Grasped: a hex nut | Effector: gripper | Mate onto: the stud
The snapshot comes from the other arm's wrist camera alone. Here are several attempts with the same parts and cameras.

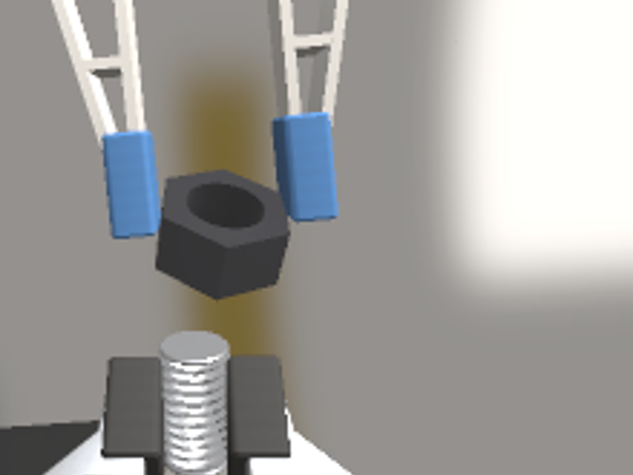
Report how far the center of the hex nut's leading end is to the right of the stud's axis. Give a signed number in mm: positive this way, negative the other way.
3.7
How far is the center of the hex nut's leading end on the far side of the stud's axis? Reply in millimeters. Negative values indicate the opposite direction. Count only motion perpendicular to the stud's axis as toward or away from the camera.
1.9
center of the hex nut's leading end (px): (214, 256)
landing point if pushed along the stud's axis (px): (215, 339)

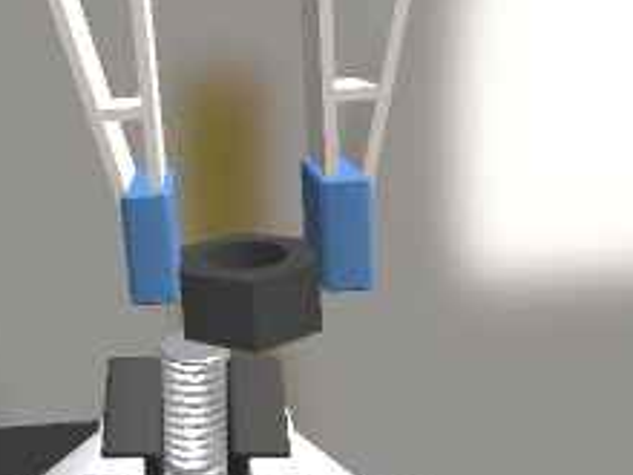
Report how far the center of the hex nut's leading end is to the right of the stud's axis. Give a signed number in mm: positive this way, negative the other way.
8.8
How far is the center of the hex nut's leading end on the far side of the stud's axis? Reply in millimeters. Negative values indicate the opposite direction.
-9.6
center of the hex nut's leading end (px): (250, 320)
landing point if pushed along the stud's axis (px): (250, 374)

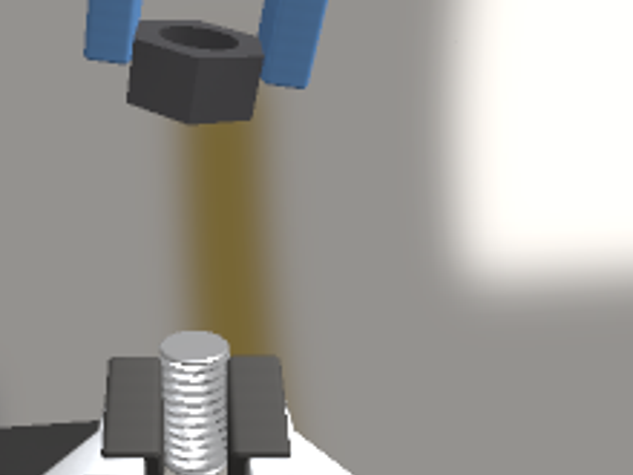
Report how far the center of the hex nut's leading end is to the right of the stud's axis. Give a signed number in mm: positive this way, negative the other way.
0.0
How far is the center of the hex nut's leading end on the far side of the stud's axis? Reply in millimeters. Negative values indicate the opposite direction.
4.0
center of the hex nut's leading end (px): (189, 100)
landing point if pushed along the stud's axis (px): (193, 334)

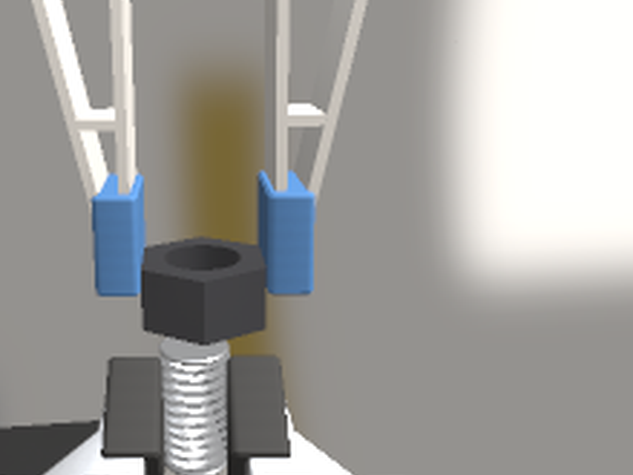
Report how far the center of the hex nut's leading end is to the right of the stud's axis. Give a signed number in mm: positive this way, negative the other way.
1.6
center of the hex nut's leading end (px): (203, 316)
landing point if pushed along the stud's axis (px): (203, 344)

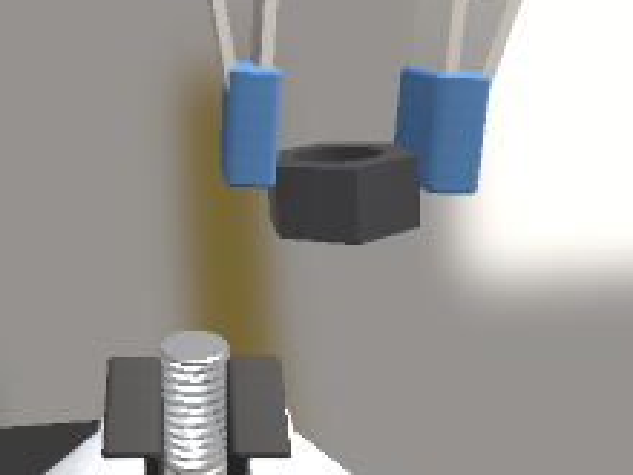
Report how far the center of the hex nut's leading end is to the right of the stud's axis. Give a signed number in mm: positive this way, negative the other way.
22.3
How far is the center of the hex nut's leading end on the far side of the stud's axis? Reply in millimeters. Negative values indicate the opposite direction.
-5.9
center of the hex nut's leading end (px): (340, 223)
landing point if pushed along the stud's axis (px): (336, 368)

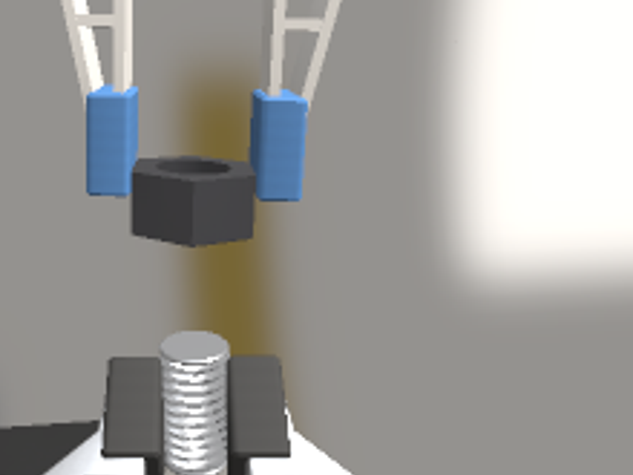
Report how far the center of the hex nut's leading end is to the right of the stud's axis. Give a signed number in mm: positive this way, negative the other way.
-0.1
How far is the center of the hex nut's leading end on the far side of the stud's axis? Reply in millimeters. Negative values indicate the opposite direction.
3.5
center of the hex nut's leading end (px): (191, 227)
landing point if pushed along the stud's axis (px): (193, 335)

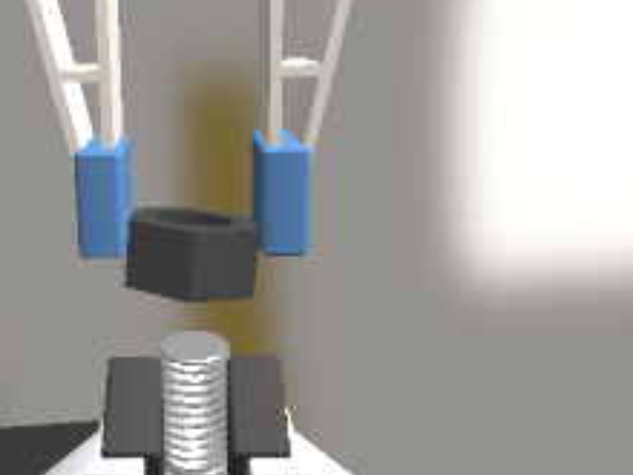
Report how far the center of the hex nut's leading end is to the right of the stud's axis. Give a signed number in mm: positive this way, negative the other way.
-0.7
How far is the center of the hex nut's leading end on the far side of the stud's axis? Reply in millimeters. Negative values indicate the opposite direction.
-4.1
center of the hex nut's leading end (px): (188, 283)
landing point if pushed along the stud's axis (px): (190, 356)

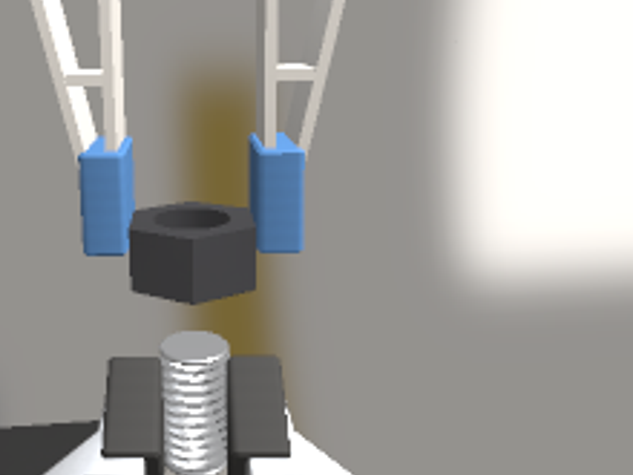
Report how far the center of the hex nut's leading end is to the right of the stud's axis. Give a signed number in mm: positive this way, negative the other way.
0.0
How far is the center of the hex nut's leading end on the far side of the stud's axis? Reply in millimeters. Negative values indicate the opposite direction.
0.0
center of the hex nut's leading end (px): (192, 279)
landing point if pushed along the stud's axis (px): (194, 344)
